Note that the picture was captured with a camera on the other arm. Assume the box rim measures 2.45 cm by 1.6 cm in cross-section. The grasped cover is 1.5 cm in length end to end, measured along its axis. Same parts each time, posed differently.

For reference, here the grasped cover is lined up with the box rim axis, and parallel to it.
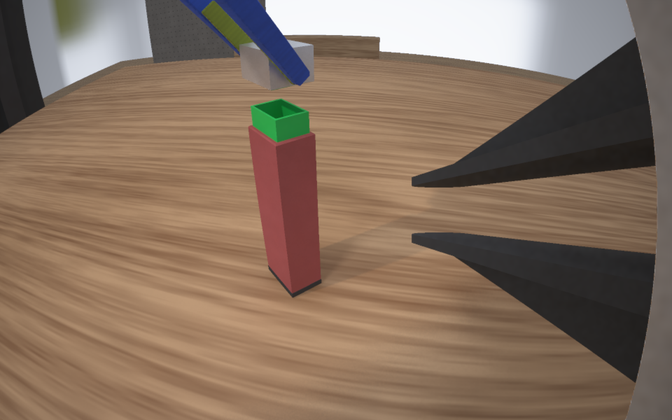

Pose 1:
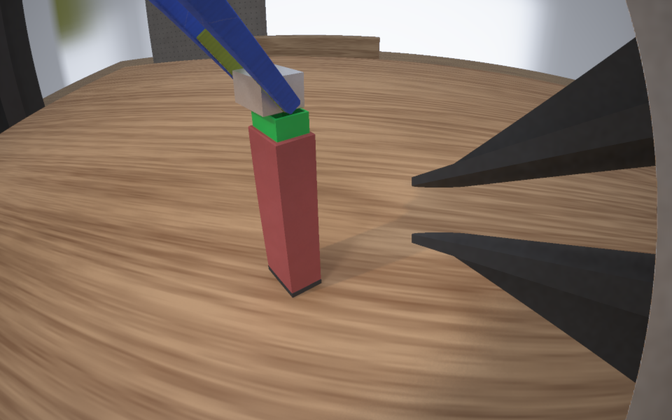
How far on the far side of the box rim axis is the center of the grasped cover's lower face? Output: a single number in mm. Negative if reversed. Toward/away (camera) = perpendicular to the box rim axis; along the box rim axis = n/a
2.4
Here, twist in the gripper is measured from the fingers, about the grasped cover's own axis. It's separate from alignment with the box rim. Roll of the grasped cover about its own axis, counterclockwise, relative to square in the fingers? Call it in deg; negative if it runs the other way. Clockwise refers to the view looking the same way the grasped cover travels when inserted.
0
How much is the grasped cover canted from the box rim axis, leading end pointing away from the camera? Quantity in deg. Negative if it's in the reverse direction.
-1
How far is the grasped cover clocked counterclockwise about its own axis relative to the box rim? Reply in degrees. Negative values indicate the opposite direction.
1
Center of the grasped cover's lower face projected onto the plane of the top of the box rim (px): (268, 107)
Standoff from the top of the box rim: 1.4 mm

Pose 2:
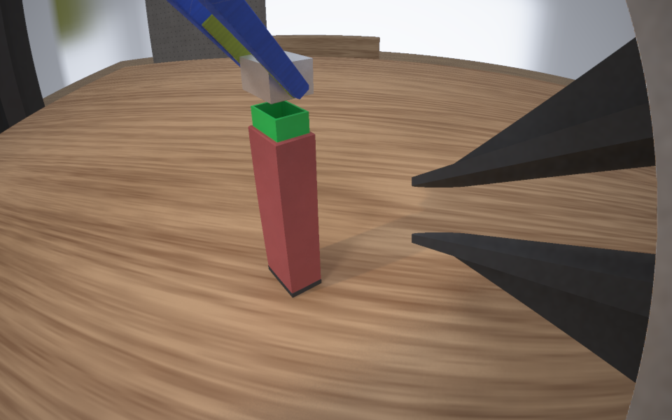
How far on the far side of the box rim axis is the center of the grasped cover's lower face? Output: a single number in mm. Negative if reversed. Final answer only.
0.1
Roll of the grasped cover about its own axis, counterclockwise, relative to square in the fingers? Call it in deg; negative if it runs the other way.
0
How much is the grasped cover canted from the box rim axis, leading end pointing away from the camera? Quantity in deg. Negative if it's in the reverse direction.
0
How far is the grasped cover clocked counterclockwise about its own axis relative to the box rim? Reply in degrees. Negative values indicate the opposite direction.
0
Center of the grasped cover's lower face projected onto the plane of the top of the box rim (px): (277, 108)
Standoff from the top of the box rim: 7.8 mm

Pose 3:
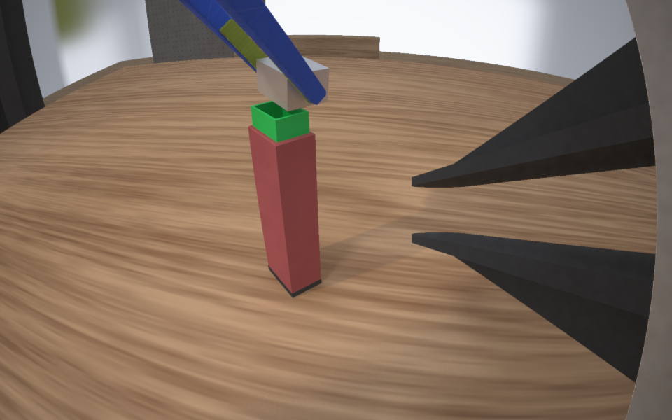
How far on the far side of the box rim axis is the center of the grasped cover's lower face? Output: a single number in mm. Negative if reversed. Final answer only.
4.2
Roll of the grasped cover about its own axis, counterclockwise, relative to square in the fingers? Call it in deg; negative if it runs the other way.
0
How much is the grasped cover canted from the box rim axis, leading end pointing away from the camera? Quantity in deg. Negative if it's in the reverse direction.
5
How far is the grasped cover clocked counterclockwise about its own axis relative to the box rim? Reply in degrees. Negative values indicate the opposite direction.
0
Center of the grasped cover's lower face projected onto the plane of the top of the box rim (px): (291, 104)
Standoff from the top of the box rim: 4.0 mm

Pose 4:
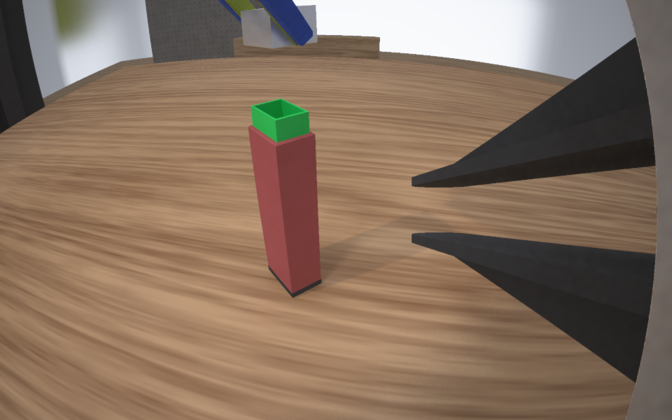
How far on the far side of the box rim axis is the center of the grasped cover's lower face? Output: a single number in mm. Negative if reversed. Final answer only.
0.7
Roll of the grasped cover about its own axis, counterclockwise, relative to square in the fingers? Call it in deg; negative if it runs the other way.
0
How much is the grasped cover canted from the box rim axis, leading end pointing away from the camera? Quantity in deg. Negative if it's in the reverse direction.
-3
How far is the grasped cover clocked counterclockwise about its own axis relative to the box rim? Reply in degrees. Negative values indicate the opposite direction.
0
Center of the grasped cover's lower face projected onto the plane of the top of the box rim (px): (282, 107)
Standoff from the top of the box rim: 28.7 mm

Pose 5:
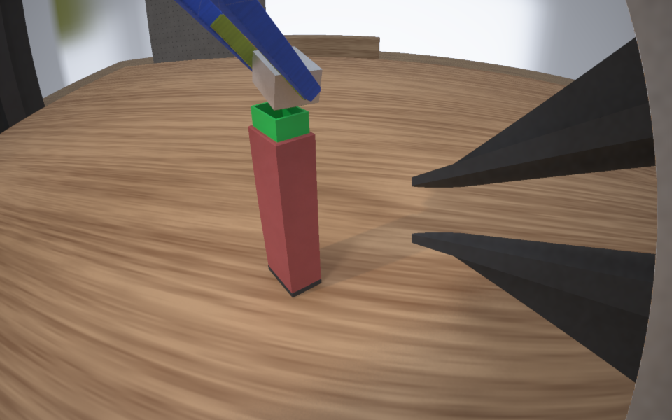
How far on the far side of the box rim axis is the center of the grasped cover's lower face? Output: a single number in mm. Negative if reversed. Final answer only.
1.3
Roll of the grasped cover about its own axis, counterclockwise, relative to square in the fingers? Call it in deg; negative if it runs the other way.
-7
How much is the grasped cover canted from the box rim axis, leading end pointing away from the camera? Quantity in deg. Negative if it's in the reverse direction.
10
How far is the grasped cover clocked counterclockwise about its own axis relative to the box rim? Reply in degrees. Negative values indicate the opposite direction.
-7
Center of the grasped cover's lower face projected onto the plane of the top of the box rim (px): (285, 106)
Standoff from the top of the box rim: 7.0 mm

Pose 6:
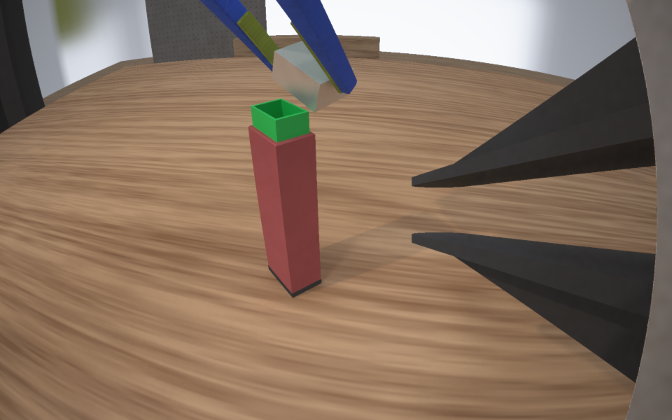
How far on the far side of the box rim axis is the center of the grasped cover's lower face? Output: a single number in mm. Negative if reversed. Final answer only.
6.1
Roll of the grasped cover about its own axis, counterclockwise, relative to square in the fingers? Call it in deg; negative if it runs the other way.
-2
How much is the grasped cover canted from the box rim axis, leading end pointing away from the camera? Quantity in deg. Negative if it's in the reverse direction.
23
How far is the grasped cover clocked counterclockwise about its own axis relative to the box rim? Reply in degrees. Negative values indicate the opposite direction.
11
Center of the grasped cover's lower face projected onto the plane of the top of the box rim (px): (309, 102)
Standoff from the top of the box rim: 7.0 mm

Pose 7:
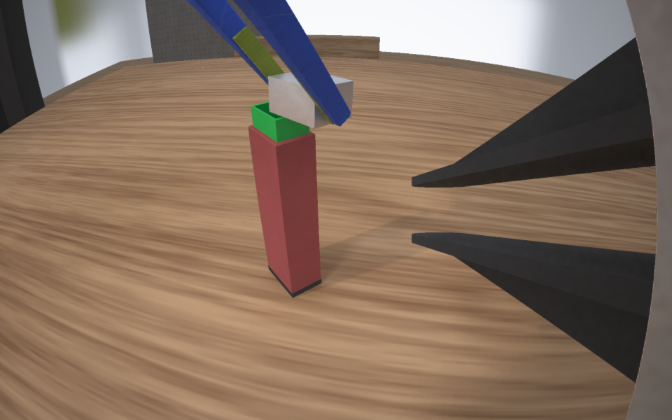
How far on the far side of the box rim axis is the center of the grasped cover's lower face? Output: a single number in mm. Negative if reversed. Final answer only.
-12.7
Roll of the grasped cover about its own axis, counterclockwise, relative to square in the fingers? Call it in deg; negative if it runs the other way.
8
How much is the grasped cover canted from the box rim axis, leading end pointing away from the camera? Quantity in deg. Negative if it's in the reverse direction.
-2
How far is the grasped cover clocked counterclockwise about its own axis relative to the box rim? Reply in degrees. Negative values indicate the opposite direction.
8
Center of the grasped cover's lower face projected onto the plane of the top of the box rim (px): (309, 116)
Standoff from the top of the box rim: 0.7 mm
